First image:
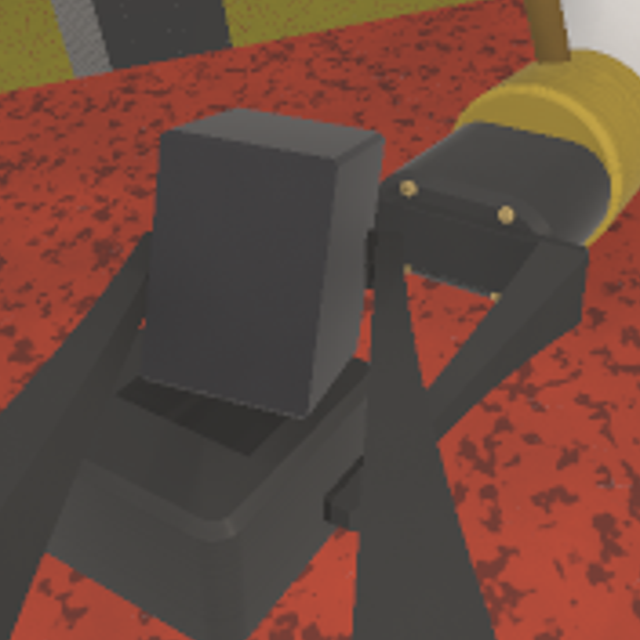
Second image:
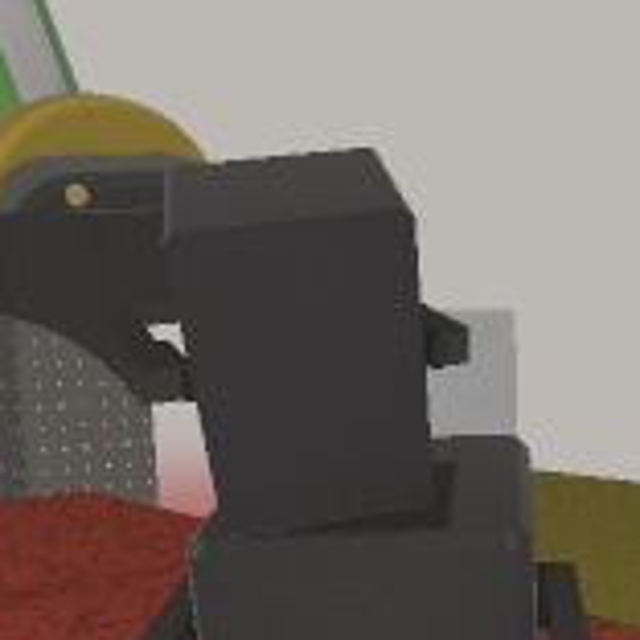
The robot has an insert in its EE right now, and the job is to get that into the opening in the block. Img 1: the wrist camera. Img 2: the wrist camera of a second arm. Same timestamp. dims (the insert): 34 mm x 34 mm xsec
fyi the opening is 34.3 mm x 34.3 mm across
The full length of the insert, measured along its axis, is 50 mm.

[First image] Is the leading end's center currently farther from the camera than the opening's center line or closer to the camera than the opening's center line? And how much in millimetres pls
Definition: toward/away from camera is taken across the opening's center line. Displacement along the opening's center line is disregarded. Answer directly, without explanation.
Closer, 3.4 mm
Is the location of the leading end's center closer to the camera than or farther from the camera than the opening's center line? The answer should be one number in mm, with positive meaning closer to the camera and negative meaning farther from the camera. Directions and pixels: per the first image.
3.4
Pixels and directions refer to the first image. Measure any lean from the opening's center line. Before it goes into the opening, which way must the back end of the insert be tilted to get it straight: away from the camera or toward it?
The back end must be tilted 11° toward the camera.
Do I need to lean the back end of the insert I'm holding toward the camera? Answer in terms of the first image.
Yes.
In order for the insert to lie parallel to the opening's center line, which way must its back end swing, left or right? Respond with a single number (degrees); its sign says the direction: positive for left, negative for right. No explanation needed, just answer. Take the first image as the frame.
8
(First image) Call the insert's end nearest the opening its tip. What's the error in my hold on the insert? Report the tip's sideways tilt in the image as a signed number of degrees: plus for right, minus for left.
-8°
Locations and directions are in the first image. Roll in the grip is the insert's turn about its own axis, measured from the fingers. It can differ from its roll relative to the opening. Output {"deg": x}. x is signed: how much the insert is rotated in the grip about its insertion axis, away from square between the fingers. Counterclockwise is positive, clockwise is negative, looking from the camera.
{"deg": -14}
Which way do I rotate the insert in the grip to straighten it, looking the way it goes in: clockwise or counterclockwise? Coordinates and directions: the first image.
counterclockwise
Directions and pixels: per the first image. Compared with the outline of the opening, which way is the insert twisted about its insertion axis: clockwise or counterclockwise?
It's twisted counterclockwise.
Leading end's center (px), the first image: (255, 366)
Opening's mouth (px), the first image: (233, 377)
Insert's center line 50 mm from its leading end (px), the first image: (281, 131)
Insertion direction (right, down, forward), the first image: [-0.02, 0.92, 0.39]
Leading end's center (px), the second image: (320, 470)
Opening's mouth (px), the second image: (355, 494)
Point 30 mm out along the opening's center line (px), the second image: (341, 325)
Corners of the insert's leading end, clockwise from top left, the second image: (224, 439), (394, 414), (427, 505), (232, 537)
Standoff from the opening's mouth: 4.7 mm
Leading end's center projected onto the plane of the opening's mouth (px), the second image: (322, 496)
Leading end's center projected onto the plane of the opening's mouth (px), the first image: (256, 385)
